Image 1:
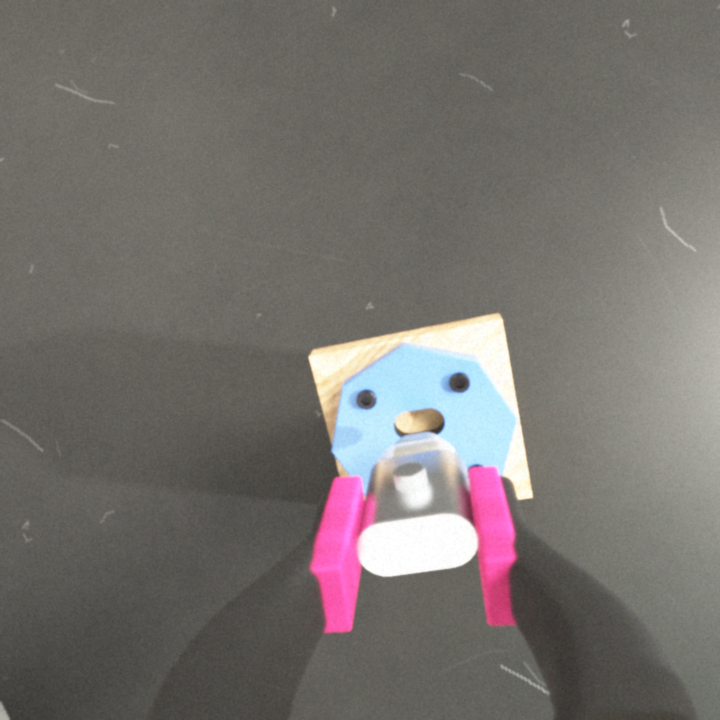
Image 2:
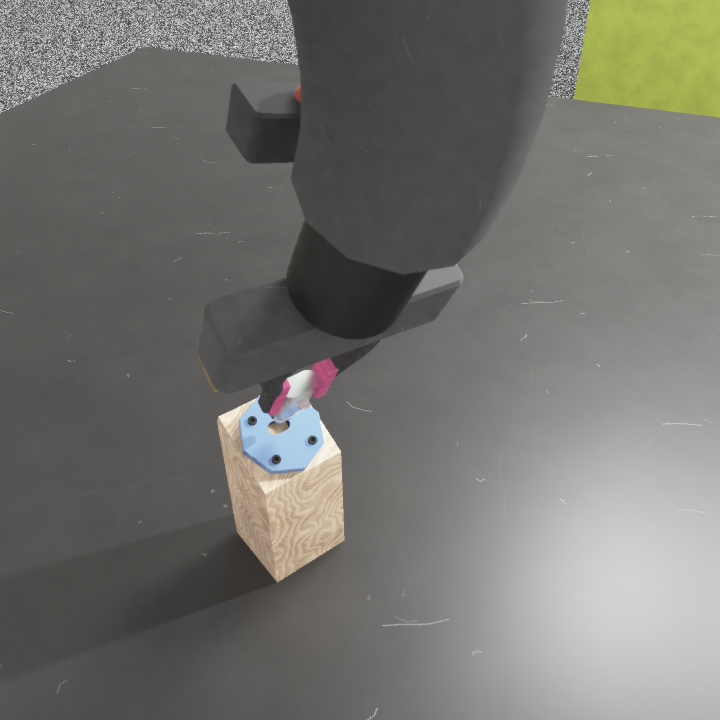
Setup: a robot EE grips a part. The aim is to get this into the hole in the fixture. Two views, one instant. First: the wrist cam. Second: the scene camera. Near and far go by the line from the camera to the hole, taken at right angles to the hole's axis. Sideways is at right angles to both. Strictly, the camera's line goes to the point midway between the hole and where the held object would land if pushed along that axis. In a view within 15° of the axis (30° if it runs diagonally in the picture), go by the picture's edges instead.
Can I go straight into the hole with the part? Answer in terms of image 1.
Yes. It's lined up and straight, so guide it straight in.
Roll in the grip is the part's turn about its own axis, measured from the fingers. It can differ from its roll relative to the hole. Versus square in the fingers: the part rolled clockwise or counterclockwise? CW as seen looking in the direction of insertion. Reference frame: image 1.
Counterclockwise
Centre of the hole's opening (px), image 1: (419, 424)
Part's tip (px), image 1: (418, 442)
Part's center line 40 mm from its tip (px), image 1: (416, 524)
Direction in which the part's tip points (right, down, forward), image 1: [0.10, -0.29, 0.95]
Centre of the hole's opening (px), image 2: (279, 425)
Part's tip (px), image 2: (282, 417)
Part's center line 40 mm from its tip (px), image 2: (296, 389)
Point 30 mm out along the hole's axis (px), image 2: (288, 405)
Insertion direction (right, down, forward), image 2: [-0.28, 0.46, 0.84]
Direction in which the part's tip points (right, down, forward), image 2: [-0.28, 0.45, 0.85]
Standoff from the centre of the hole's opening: 12.8 mm
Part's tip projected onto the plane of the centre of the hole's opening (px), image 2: (278, 425)
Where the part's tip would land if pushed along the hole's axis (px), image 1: (418, 424)
